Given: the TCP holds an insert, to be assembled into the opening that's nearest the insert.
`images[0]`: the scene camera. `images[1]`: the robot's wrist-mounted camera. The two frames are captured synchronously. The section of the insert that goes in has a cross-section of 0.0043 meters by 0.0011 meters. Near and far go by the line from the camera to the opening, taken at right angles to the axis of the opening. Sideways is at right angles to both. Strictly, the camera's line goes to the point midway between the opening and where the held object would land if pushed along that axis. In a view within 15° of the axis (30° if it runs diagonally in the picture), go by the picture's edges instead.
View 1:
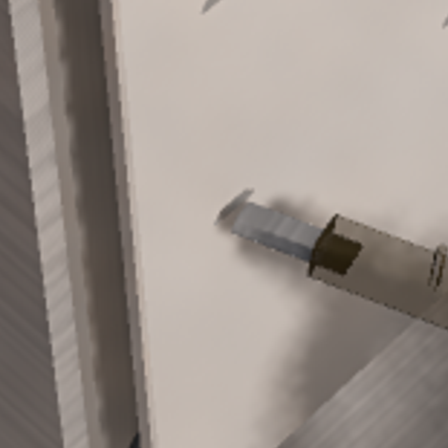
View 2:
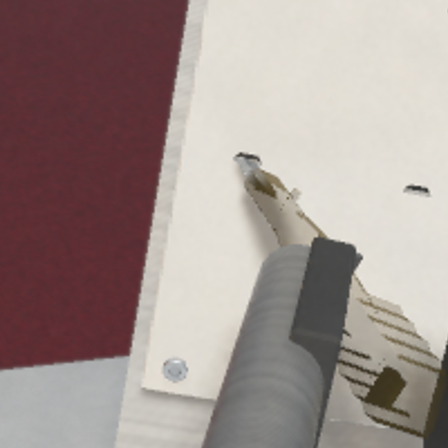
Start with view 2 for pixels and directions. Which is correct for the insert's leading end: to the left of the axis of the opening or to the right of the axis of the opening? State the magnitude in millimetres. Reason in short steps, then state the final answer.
Tip at (247, 162), opening at (248, 158)
Gap along the axis ≈ 1.1 mm
Pushed straight in, it lands at (247, 159)
Its miss has a component of 0.7 px to the left
Scale that way ≈ 6.11 px/mm
Offset = 0.7 / 6.11 = 0.1 mm
Answer: Left, 0.1 mm
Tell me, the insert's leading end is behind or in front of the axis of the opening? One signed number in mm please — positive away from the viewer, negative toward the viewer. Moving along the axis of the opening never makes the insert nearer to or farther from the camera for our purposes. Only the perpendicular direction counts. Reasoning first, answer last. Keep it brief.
View 2: tip at (247, 162), opening at (248, 158)
View 1: tip at (241, 214), opening at (233, 205)
Let g be the gap along the axis, d the offset away from view 2's camera, and s the offset to the right in view 2
s ≈ -0.1 mm
In view 2 it looks 0.6 mm out along the axis: 0.37 g + 0.93 d = 0.6
In view 1 it looks 1.1 mm out along the axis: 0.91 g + 0.39 d + 0.12 s = 1.1
Solving: g = 1.1 mm, d = 0.2 mm
Answer: 0.2
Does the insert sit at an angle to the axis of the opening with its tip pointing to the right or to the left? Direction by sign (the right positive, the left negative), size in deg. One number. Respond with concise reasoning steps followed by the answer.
Tip at (247, 162)
50 mm back along its center line: (358, 321)
If it were straight, that would be at (236, 303)
The difference has a component of 125.0 px to the right
At about 7.4 px/mm, that's 125.0 / 7.4 = 16.9 mm
Its back end leans asin(16.9 / 50) = 20° that way, so its tip points to the left
Answer: -20
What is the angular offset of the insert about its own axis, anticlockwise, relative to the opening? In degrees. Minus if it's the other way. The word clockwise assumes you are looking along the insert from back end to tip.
-20
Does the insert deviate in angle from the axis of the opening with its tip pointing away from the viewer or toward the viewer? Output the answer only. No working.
Toward
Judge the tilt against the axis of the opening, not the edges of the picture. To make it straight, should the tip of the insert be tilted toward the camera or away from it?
The tip should be tilted 4° away from the camera.
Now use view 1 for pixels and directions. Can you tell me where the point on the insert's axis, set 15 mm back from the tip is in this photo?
(401, 275)
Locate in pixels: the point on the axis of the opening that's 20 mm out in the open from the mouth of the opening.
(400, 342)
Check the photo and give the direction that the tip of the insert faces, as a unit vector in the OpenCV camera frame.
[-0.93, -0.32, 0.19]
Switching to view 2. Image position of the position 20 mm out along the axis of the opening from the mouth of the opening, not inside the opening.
(244, 207)
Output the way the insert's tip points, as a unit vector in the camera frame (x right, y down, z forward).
[-0.37, -0.52, 0.77]
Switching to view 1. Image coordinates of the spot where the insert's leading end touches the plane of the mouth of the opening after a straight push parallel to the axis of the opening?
(232, 206)
